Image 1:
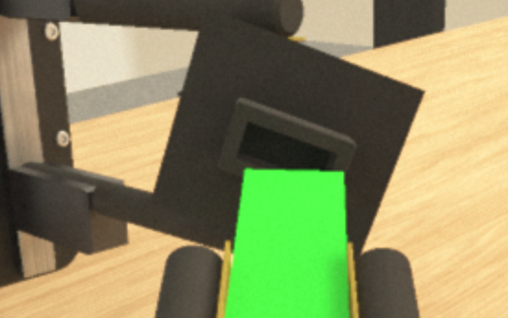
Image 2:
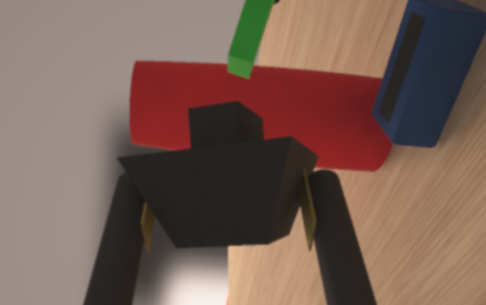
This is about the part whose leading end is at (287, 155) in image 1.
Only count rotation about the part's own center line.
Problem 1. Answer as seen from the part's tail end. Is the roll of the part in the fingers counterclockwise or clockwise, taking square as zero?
Counterclockwise
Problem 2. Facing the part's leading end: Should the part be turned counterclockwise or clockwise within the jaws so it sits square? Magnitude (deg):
Counterclockwise, 18°
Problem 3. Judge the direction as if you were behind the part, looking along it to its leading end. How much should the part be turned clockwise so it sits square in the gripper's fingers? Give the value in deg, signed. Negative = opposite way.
18
